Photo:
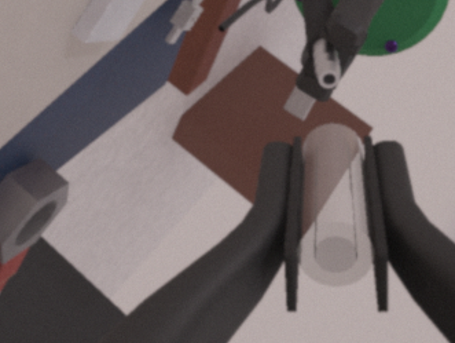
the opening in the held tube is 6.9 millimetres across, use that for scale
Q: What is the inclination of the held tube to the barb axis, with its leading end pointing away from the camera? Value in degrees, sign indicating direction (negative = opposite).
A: 7
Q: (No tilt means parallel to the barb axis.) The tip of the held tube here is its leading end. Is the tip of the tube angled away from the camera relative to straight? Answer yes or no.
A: yes
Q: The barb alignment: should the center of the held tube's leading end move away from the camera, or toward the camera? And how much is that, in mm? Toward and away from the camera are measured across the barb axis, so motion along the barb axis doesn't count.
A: away, 0.5 mm
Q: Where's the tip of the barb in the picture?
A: [329, 79]
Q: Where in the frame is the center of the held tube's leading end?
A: [332, 149]
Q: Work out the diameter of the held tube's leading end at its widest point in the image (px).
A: 60 px
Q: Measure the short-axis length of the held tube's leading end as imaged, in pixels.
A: 53 px
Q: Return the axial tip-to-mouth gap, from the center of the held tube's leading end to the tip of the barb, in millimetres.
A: 26.0 mm
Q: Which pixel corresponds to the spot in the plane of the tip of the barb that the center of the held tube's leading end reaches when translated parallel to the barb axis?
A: [323, 78]
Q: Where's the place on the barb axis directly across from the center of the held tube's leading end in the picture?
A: [340, 150]
